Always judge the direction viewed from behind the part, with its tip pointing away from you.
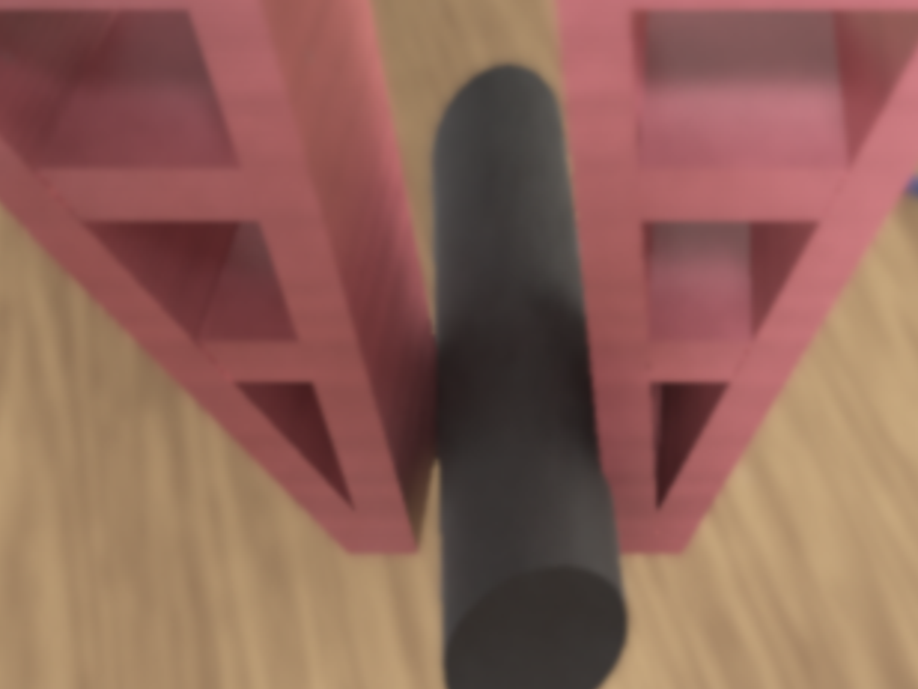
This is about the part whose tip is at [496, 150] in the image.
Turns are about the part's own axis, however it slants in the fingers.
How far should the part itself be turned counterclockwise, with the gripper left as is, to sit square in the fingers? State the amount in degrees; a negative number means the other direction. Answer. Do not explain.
+19

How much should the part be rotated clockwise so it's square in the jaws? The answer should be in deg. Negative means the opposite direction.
-19
